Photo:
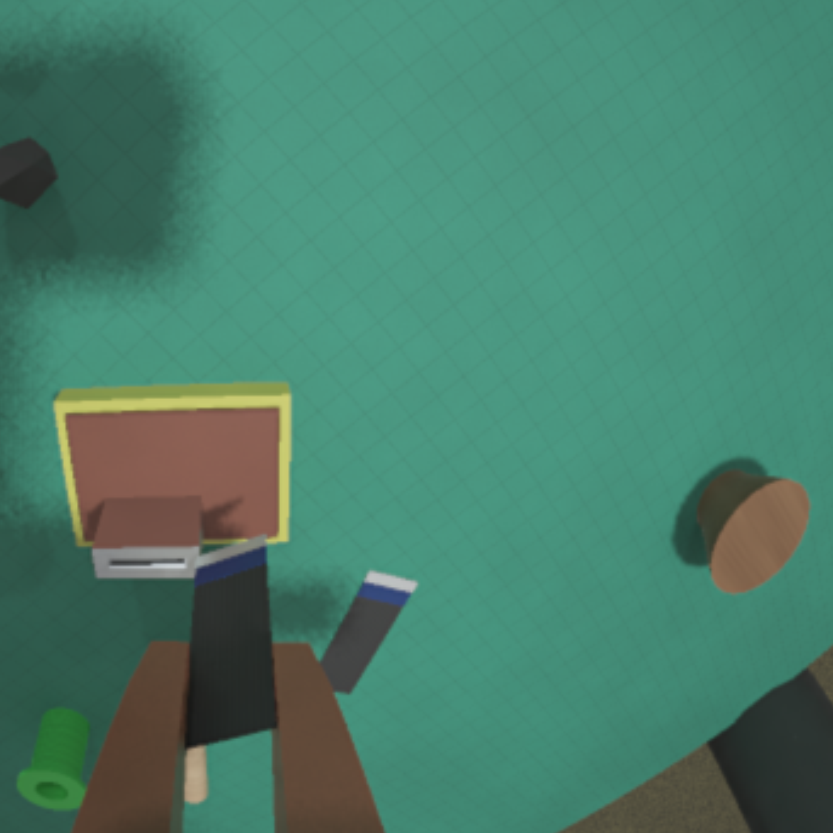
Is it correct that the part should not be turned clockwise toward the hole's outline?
No

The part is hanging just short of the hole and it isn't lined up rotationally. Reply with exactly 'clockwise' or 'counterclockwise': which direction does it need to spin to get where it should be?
clockwise

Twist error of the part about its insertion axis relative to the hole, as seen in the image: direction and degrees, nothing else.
counterclockwise 22°

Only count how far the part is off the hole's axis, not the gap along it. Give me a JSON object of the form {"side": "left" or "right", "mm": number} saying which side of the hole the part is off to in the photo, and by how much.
{"side": "right", "mm": 19.0}

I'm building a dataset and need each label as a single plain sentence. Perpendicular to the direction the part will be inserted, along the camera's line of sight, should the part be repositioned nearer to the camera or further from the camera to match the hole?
It should be repositioned further from the camera.

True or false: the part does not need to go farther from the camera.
False

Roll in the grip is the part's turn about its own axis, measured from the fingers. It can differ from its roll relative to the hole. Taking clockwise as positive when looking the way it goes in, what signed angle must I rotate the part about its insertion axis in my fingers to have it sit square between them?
24°

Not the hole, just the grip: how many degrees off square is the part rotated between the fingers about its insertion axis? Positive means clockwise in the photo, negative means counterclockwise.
-24°

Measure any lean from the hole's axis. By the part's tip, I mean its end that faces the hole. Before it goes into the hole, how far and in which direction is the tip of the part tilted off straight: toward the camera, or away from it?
2° toward the camera

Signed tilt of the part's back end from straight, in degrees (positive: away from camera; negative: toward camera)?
+2°

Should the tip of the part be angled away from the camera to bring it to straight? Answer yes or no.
yes
